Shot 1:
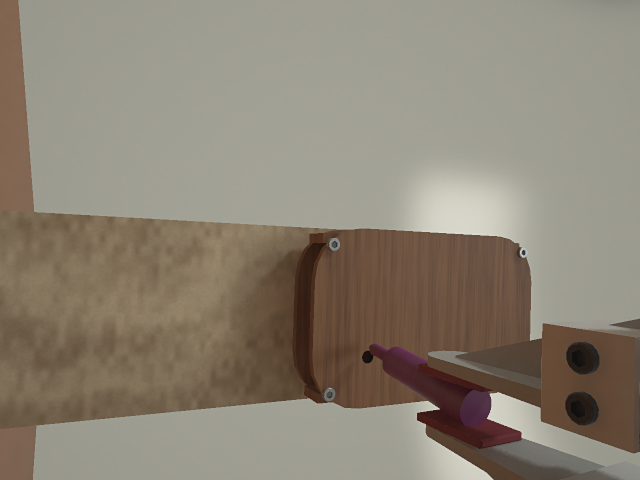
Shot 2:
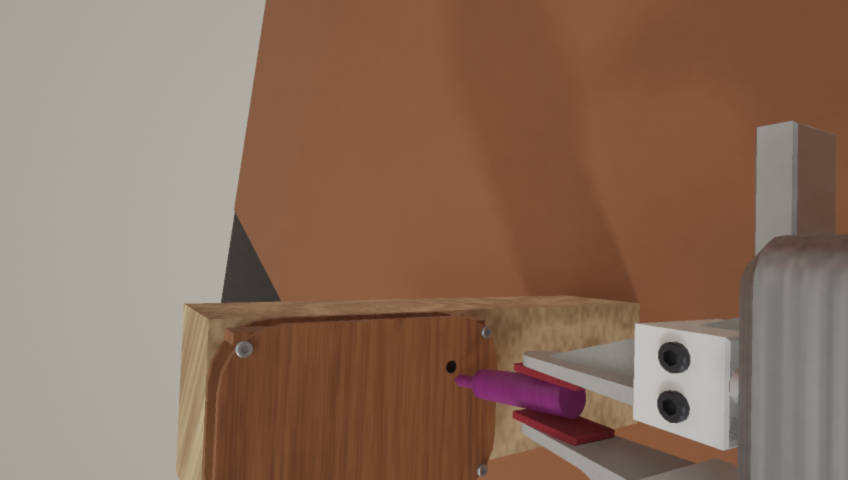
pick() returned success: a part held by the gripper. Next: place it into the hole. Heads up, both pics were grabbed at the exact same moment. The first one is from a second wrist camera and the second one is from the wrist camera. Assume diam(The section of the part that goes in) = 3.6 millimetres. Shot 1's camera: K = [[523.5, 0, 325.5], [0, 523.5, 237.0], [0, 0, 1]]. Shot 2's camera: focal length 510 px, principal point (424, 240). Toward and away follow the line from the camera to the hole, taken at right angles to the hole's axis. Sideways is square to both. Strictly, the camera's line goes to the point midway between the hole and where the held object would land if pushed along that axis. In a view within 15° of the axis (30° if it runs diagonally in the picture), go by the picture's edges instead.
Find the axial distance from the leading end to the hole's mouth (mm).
2.6 mm
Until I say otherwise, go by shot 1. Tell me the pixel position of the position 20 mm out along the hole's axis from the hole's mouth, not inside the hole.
(404, 370)
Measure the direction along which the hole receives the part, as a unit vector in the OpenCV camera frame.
[-0.44, 0.01, 0.90]
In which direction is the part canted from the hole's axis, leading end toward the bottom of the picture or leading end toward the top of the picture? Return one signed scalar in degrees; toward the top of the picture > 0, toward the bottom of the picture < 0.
7
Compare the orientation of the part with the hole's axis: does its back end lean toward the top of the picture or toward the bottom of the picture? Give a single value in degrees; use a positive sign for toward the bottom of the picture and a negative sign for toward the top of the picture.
7
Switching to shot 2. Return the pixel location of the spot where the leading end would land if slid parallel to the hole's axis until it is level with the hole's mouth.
(451, 377)
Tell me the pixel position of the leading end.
(456, 379)
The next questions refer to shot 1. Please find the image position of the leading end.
(371, 347)
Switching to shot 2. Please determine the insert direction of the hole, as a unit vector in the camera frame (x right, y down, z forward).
[-0.55, 0.01, 0.84]
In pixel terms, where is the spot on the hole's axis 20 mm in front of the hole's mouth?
(493, 381)
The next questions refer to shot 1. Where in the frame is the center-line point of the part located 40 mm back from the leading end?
(457, 397)
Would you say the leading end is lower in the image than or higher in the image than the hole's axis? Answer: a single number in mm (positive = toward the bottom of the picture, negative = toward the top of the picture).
-3.2
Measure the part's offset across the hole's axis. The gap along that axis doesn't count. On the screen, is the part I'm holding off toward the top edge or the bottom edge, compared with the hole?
top
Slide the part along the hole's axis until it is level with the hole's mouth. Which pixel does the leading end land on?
(367, 345)
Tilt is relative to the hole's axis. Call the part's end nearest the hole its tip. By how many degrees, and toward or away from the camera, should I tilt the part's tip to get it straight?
3 degrees, away from the camera.
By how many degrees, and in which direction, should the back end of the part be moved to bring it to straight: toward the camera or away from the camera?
3°, toward the camera
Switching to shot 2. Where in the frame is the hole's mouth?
(451, 366)
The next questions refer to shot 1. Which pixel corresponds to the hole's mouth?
(367, 357)
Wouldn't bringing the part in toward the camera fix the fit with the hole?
No
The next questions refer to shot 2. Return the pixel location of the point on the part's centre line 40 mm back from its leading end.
(552, 394)
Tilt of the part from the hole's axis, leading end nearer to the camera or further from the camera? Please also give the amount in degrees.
further, 3°
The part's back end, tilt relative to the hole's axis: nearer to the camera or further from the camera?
nearer
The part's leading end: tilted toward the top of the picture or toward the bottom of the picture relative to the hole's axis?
down
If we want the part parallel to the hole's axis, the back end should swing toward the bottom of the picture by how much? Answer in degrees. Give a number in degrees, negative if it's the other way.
7
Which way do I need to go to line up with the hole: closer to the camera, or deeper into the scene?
Closer to the camera.
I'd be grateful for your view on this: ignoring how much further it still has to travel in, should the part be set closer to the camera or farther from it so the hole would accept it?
closer
